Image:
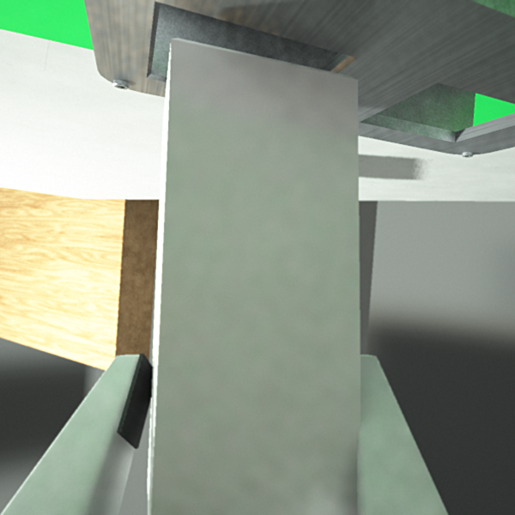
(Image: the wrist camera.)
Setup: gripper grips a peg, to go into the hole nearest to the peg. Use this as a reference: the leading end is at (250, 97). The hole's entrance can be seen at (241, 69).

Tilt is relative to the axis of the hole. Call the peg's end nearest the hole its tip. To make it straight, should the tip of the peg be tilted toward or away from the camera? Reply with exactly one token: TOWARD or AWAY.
TOWARD
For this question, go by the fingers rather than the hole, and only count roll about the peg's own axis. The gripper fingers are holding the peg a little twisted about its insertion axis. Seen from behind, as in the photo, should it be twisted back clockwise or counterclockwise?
Counterclockwise
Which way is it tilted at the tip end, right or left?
left
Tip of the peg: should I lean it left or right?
Right.
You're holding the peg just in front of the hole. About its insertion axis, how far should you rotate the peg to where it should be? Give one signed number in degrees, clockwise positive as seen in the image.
+2°
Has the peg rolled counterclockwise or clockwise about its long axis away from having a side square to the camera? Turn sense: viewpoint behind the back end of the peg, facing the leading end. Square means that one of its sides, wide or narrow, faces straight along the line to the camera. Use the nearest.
clockwise
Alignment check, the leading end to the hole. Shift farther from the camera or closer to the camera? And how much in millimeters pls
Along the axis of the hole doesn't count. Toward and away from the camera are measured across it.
closer, 0.8 mm
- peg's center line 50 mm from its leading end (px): (246, 305)
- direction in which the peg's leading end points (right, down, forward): [0.00, -0.99, 0.11]
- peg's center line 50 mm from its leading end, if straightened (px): (236, 302)
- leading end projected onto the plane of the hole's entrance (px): (252, 71)
